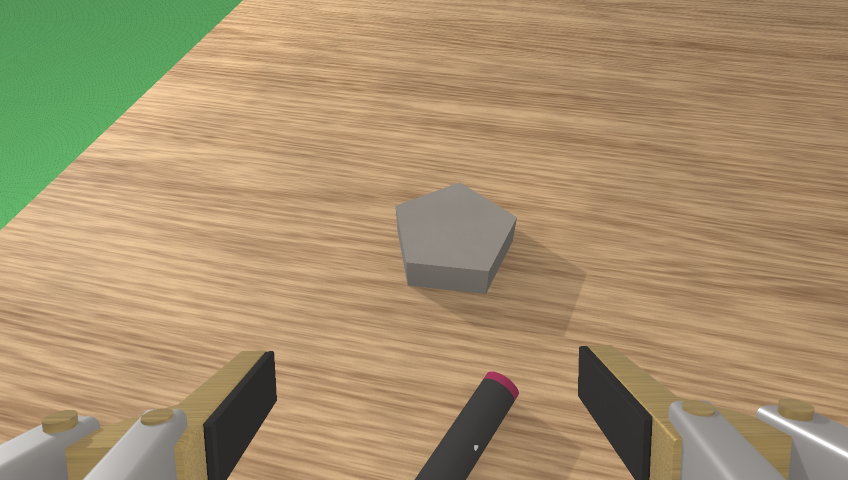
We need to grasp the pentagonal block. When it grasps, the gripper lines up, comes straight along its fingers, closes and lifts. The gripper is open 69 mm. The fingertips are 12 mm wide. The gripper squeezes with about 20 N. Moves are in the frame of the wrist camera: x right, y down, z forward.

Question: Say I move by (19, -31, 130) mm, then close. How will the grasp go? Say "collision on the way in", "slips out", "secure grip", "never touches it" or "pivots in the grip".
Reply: never touches it

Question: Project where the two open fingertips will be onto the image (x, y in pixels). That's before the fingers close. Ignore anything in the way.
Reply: (393, 241) and (535, 238)

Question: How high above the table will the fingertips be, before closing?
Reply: 31 mm
